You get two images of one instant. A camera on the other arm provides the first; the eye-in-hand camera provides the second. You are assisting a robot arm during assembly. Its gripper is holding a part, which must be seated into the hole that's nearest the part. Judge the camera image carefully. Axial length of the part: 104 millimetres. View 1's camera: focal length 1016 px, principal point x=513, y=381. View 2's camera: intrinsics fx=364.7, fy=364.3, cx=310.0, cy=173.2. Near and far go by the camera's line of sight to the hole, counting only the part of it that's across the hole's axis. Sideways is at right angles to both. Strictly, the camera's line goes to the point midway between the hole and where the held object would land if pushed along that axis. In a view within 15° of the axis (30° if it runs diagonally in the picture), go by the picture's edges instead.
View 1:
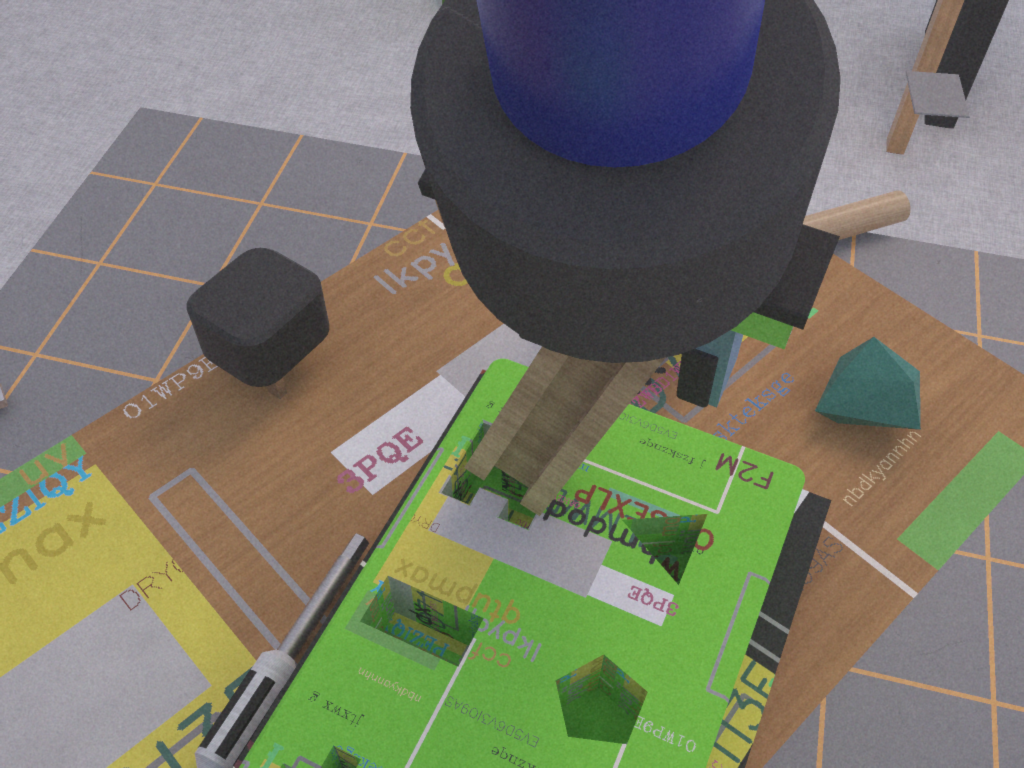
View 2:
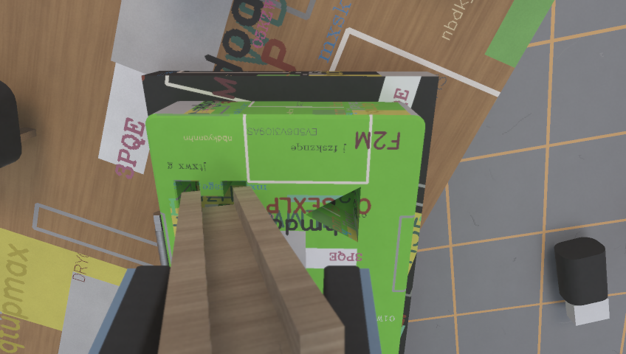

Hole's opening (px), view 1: x=504, y=472
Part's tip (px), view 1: x=519, y=462
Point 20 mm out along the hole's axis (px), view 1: x=504, y=437
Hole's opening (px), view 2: x=213, y=213
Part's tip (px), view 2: x=219, y=221
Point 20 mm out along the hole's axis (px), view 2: x=199, y=237
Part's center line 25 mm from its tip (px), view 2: x=223, y=242
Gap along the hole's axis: 8 mm
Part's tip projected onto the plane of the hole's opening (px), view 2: x=223, y=212
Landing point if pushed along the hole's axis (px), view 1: x=519, y=476
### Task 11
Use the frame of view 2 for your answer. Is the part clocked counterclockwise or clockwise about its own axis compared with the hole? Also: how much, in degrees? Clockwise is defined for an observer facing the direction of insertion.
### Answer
0°
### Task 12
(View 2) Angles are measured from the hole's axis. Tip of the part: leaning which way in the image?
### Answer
Left
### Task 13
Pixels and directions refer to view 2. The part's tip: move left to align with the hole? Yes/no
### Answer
Yes
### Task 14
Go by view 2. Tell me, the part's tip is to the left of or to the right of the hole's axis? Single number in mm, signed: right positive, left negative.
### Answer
4
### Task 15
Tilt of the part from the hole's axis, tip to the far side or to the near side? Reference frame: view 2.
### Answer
Far side
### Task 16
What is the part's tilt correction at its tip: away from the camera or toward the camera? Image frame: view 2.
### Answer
The tip needs 19° toward the camera.
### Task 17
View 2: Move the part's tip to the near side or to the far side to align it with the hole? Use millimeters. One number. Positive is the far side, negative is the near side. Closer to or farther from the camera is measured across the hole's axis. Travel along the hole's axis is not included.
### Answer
3
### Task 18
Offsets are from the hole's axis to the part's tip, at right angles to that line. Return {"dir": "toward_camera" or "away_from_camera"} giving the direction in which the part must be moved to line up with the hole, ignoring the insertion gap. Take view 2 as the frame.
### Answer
{"dir": "away_from_camera"}
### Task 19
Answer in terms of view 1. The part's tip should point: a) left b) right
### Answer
b
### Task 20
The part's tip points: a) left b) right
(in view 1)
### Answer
a
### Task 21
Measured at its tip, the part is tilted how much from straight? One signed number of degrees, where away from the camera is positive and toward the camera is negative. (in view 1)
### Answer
-2°
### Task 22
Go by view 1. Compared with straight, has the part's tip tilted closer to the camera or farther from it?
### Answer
Closer to the camera.
